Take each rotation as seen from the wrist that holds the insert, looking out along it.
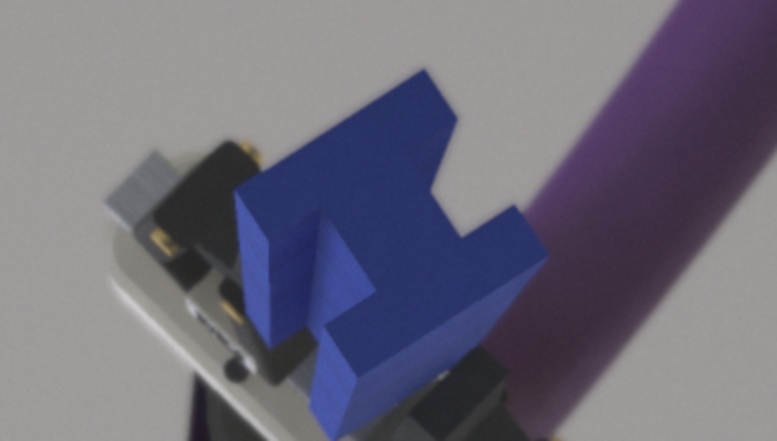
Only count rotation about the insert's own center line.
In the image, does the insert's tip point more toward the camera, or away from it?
Toward

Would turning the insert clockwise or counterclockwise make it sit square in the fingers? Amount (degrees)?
13.1° clockwise
